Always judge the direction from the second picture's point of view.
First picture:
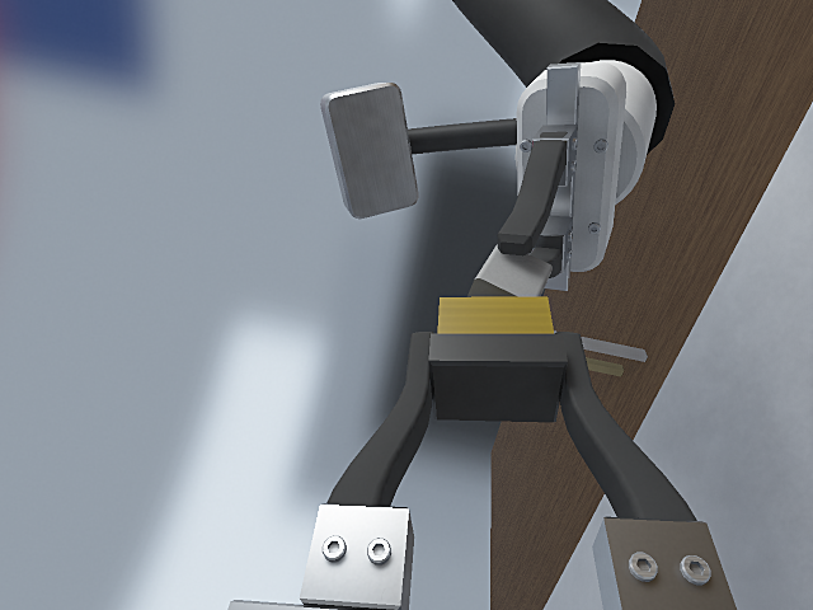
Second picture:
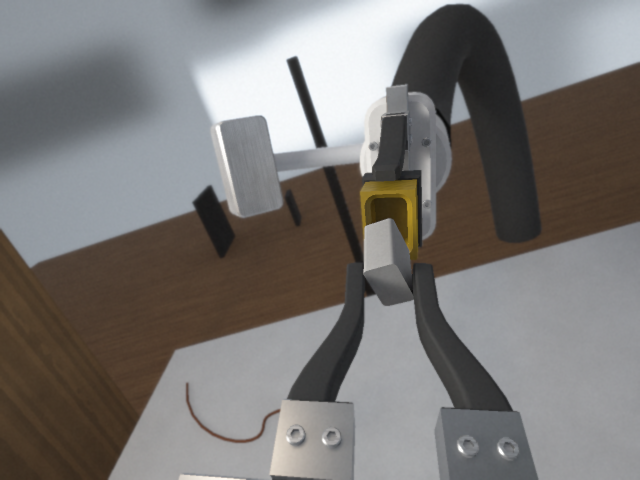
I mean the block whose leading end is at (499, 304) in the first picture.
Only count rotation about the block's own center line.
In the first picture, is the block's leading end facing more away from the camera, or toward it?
toward
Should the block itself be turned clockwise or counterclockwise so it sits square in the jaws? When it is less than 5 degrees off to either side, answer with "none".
clockwise
